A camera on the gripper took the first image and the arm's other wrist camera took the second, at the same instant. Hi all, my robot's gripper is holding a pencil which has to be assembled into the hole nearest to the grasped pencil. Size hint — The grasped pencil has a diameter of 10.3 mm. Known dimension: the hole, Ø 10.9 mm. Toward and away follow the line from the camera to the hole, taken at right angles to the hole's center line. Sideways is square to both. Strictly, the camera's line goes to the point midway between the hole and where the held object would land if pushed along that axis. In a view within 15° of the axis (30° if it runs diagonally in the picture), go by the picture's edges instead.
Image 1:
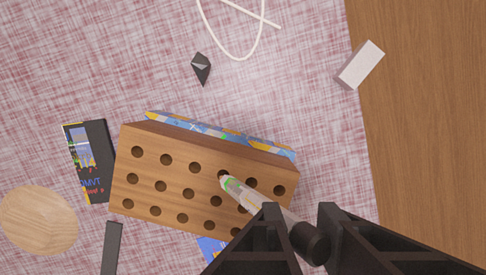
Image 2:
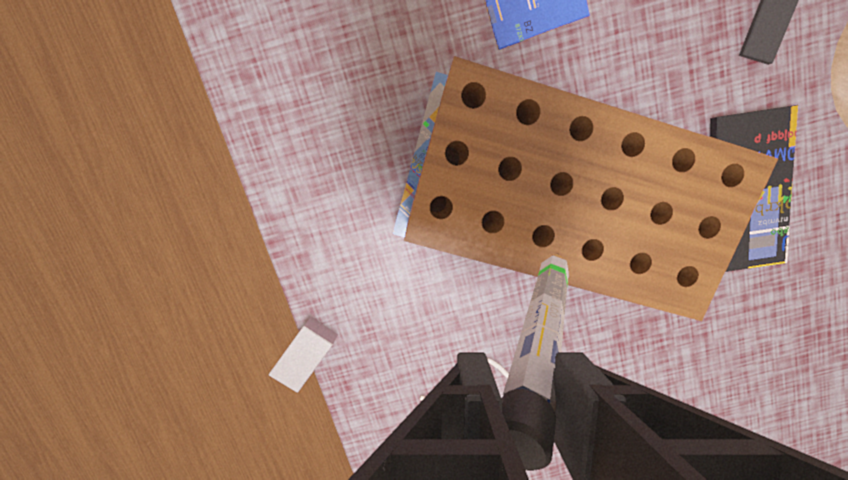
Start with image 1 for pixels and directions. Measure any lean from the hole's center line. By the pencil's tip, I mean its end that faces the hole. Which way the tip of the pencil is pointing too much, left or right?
It points too much to the left.

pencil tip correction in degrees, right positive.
22

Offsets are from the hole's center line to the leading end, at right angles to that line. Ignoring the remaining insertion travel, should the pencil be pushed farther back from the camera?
Yes.

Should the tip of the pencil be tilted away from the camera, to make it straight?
No

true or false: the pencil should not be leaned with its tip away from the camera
true

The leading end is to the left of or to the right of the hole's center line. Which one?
left

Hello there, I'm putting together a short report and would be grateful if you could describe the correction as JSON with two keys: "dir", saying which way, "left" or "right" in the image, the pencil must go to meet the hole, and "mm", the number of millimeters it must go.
{"dir": "right", "mm": 2.2}
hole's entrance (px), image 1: [223, 175]
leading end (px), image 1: [219, 176]
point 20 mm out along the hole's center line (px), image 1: [219, 185]
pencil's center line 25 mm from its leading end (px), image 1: [231, 185]
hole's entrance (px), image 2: [543, 236]
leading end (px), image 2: [557, 254]
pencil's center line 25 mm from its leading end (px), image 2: [553, 278]
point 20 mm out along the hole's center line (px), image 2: [562, 244]
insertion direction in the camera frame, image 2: [-0.02, -0.19, 0.98]
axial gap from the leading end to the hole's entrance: 15.0 mm
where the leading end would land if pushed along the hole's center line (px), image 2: [543, 247]
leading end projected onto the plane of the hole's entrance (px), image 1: [222, 169]

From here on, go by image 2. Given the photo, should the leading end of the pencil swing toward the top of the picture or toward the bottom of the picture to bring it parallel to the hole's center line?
down
